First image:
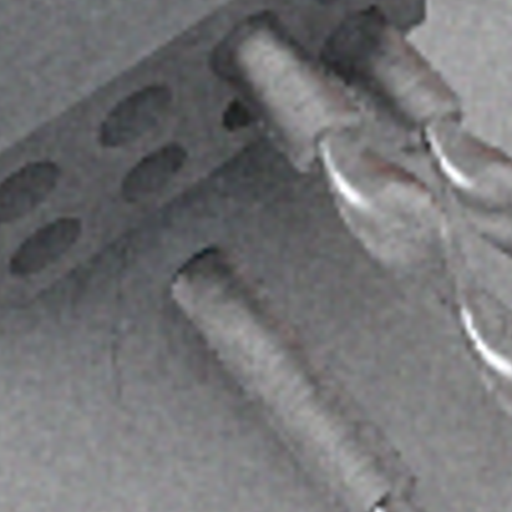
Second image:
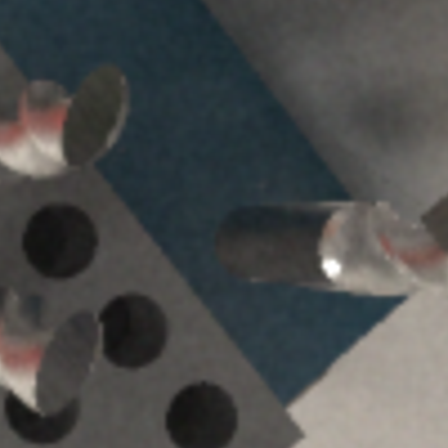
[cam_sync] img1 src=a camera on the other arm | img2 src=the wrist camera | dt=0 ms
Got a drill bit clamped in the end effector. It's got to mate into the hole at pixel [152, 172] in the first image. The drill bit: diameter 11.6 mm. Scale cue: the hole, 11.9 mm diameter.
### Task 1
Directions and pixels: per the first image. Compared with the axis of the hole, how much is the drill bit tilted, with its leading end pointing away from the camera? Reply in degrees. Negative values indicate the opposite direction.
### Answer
-1
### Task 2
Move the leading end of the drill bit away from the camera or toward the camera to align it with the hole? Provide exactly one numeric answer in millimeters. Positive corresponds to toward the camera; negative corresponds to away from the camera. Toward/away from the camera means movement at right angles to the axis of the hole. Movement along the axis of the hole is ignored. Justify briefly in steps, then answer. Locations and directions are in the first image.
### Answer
The first image: leading end at [199, 266], hole at [152, 172]
The second image: leading end at [248, 242], hole at [132, 331]
Let g be the gap along the axis, d the offset away from the first image's camera, and s the offset to the right in the first image
s ≈ -3.2 mm
In the first image it looks 15.6 mm out along the axis: 0.91 g + 0.42 d = 15.6
In the second image it looks -18.2 mm across the axis (down is positive): -0.91 d - 0.42 s = -18.2
Solving: g = 7.2 mm, d = 21.5 mm
Final answer: 21.5
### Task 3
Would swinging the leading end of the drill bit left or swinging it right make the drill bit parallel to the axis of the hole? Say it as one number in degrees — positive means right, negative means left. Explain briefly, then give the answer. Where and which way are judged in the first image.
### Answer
Leading end at [199, 266]
30 mm back along its center line: [316, 416]
If it were straight, that would be at [317, 414]
The difference has a component of 1.5 px left
At about 7.01 px/mm, that's 1.5 / 7.01 = 0.2 mm
Its tail end leans asin(0.2 / 30) = 0° that way
Final answer: 0
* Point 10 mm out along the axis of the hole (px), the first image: [192, 222]
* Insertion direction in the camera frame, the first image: [-0.64, -0.65, 0.40]
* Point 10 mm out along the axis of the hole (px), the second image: [147, 335]
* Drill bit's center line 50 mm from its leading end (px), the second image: [375, 247]
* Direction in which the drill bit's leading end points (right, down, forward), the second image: [-0.24, 0.00, 0.97]
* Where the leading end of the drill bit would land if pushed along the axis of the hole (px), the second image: [234, 242]
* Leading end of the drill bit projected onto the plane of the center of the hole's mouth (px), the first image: [172, 232]
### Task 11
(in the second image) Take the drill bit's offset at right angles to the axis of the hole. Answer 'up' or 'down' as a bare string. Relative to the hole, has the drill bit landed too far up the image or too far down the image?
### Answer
up
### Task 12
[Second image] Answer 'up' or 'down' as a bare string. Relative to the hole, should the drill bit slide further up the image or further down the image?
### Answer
down
